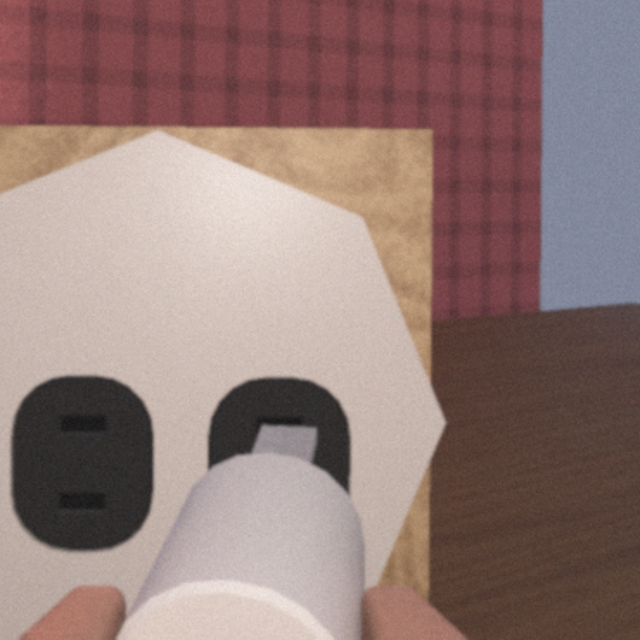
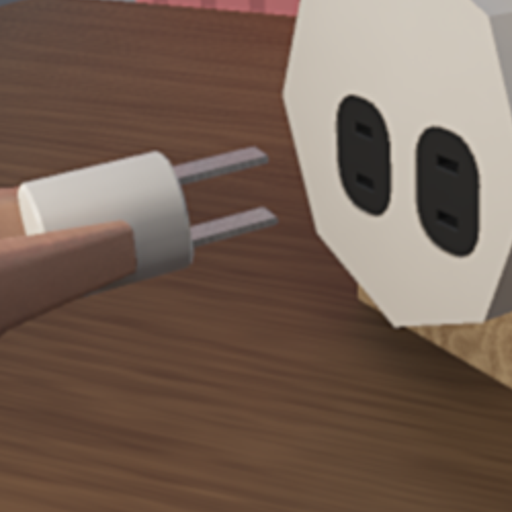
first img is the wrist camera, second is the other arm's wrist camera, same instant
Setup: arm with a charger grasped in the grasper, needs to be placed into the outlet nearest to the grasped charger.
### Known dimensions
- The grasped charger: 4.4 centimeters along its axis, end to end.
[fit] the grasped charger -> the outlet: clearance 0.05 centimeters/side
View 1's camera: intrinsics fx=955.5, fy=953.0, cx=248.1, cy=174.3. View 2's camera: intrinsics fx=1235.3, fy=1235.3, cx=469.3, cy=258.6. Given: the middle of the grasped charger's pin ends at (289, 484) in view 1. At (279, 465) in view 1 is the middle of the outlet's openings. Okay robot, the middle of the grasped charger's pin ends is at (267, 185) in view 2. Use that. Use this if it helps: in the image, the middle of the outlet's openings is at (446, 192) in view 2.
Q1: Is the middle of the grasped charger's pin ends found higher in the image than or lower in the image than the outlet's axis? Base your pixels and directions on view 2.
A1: higher
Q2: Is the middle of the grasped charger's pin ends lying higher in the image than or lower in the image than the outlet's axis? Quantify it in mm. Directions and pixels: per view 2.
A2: higher, 10 mm
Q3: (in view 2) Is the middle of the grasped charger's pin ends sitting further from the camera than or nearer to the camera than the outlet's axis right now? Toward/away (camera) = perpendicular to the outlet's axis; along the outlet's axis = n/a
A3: nearer
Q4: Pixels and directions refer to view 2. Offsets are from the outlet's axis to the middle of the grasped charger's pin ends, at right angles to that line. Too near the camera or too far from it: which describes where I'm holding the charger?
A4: Too near the camera.
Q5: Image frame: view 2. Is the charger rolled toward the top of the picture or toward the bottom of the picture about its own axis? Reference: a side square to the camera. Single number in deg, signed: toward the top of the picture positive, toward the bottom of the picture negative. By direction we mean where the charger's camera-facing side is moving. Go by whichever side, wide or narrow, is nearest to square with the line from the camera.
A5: -22
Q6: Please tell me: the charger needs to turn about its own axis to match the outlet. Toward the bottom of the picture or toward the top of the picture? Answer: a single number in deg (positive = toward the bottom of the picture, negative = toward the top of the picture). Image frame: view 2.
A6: +1
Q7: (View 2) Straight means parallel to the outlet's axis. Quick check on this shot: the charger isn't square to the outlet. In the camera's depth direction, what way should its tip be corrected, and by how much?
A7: Away from the camera, 10°
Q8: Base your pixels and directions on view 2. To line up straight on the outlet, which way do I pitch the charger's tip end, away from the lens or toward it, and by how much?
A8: Away from the lens, 10°
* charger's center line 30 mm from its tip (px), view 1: (254, 625)
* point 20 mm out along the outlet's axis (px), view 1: (283, 508)
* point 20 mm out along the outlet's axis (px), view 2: (370, 212)
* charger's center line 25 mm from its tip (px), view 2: (141, 218)
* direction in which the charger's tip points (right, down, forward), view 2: [0.86, -0.27, 0.44]
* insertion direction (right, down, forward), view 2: [0.78, -0.24, 0.58]
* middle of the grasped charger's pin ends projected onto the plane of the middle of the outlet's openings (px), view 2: (445, 143)
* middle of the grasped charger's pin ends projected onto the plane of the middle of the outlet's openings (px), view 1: (278, 398)
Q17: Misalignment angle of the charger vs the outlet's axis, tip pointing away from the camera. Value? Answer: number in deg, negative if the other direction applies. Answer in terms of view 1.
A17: -4
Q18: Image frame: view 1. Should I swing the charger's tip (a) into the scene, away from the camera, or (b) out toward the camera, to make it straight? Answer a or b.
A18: a
